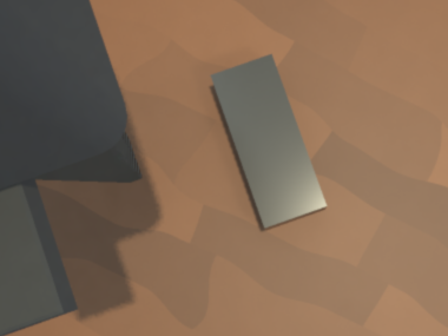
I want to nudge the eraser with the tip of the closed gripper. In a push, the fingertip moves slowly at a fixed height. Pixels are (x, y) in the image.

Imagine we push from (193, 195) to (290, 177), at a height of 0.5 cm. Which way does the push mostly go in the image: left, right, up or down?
right

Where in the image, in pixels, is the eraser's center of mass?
(269, 144)

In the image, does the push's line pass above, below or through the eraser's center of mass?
Below it

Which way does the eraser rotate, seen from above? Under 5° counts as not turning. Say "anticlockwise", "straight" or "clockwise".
anticlockwise
